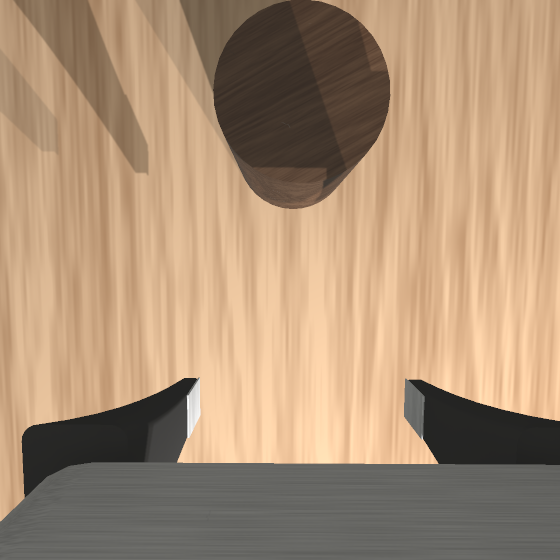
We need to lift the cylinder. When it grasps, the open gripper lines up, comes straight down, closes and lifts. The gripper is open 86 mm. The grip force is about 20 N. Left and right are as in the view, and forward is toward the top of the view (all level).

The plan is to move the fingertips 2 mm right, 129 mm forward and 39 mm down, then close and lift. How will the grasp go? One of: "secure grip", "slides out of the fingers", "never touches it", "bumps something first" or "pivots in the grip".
secure grip

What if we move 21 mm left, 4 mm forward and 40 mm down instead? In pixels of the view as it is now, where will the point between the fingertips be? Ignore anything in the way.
[257, 359]

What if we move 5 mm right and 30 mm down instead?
[309, 373]

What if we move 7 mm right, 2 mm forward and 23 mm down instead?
[314, 373]

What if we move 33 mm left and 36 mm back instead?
[224, 478]
